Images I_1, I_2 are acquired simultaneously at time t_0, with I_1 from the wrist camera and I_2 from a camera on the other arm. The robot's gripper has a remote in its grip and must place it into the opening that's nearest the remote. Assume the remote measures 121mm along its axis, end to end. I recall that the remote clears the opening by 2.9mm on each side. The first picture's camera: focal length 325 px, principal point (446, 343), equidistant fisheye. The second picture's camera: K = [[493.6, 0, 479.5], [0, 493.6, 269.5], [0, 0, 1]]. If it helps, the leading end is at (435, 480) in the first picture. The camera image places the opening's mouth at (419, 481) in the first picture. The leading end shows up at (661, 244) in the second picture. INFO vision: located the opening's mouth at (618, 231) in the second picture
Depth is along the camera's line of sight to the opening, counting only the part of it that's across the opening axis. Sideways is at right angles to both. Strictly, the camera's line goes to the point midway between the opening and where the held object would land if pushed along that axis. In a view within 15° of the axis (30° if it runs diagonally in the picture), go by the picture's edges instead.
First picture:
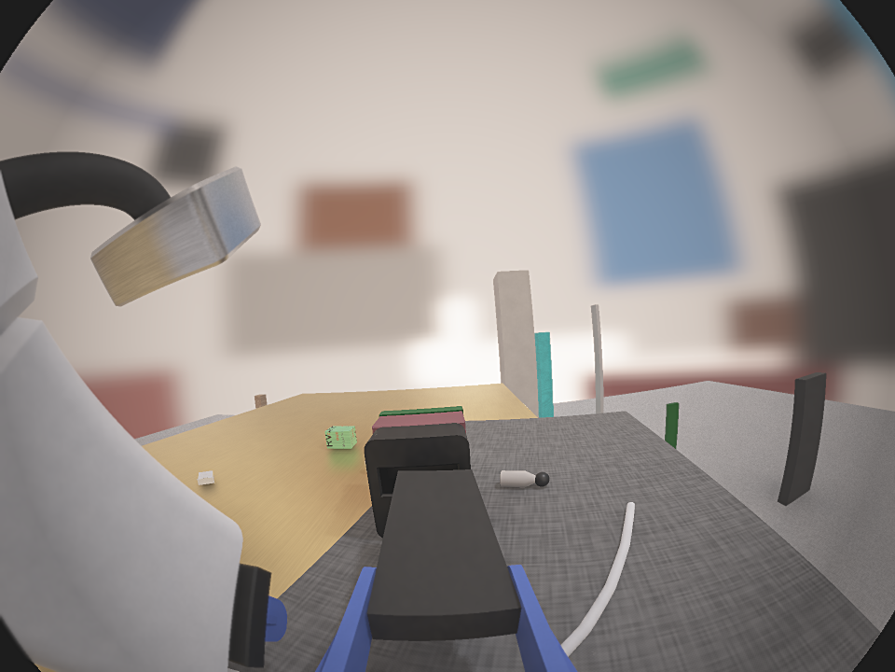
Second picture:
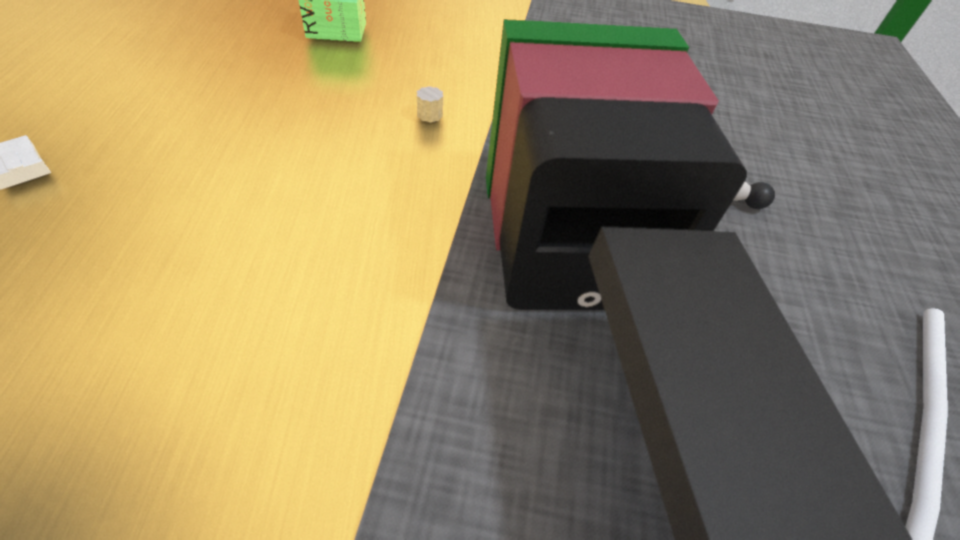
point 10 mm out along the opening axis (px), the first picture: (418, 487)
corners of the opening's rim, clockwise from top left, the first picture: (378, 469), (457, 465), (459, 491), (382, 495)
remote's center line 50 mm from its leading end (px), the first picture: (437, 520)
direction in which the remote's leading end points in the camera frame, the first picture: [-0.06, 0.00, 1.00]
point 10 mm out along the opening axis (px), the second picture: (625, 252)
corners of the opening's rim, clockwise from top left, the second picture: (549, 209), (701, 212), (679, 250), (539, 249)
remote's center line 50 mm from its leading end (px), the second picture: (721, 381)
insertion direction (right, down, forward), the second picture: [-0.06, -0.77, 0.64]
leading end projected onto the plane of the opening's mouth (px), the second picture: (653, 223)
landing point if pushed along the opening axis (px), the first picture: (435, 474)
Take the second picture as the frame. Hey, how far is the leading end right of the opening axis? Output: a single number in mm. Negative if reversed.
11.6
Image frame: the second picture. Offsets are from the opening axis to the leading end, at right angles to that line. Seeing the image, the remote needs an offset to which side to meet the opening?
The left
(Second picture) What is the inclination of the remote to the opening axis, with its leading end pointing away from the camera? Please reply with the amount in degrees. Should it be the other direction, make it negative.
-1.1
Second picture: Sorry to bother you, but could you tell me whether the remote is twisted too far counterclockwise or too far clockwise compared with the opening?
Clockwise
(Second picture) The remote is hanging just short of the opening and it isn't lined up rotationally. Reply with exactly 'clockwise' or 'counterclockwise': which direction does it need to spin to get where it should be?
counterclockwise
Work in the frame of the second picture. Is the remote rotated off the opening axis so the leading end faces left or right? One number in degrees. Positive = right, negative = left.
-1.6
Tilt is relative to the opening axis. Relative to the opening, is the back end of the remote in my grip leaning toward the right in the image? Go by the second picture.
Yes
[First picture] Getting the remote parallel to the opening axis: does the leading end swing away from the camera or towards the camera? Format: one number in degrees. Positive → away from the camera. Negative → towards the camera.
-0.2
